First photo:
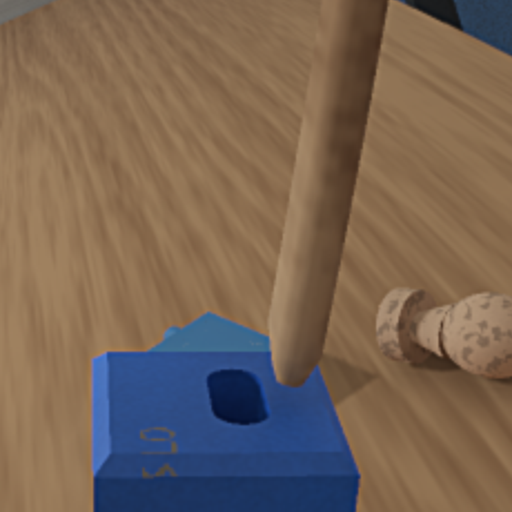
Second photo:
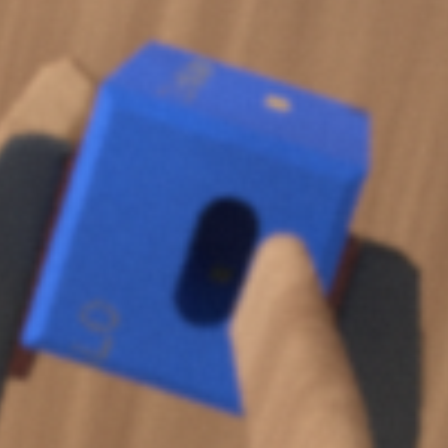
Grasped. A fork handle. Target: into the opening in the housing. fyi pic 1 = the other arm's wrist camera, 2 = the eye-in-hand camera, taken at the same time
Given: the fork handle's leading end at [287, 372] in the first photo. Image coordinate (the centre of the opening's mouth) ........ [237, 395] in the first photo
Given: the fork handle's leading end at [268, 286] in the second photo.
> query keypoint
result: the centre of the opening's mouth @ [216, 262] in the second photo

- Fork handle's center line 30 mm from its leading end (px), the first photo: [337, 99]
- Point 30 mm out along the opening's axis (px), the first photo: [251, 123]
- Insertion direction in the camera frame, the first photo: [-0.01, 0.84, 0.54]
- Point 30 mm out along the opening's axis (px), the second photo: [193, 325]
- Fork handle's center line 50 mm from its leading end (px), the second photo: [304, 430]
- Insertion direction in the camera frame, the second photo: [0.06, -0.27, 0.96]
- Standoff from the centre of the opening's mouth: 3 mm
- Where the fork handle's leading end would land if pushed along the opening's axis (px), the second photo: [269, 281]
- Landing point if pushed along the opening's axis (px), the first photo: [285, 396]
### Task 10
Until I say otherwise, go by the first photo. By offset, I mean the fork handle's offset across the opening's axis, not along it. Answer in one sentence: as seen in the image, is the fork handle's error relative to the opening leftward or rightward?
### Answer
Its error is rightward.
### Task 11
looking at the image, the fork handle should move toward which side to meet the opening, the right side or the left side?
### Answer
the left side
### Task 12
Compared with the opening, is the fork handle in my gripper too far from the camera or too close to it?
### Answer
It's too far from the camera.
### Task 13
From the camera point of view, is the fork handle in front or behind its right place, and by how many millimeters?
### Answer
Behind, 1 mm
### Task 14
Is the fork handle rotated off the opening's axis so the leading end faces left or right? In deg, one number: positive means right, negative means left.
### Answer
-6
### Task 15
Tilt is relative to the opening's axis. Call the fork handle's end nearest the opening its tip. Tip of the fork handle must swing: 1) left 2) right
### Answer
2
